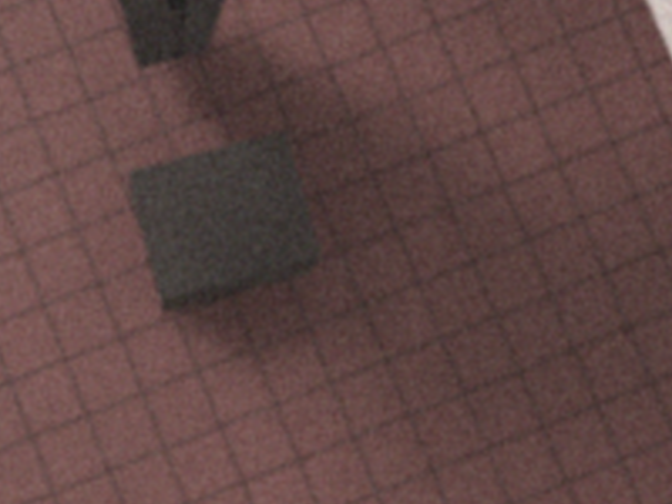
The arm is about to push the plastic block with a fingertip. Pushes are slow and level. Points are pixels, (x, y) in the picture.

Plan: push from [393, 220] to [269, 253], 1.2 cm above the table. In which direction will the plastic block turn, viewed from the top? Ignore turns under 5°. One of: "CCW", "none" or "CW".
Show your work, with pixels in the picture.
In the picture, it goes mostly left.
The center of mass is at [222, 224].
The push's line passes below the center of mass.
Pushing left, below the center of mass, turns it clockwise.
Answer: CW
